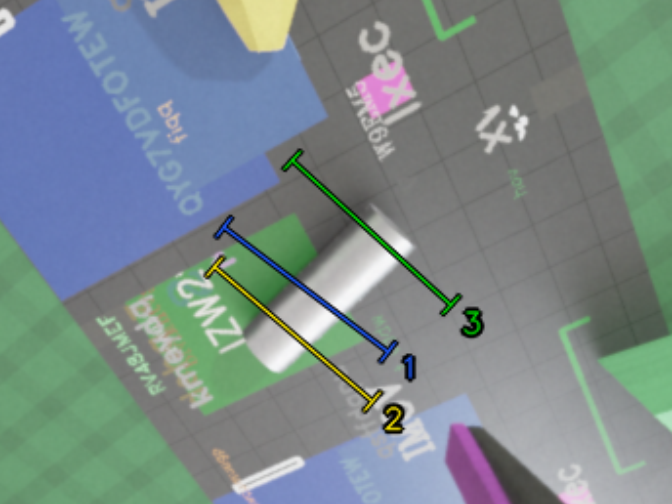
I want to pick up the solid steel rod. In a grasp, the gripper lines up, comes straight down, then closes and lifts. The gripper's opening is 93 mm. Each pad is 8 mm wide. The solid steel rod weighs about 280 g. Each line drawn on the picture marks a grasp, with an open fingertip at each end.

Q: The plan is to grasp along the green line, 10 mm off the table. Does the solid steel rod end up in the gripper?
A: Yes.
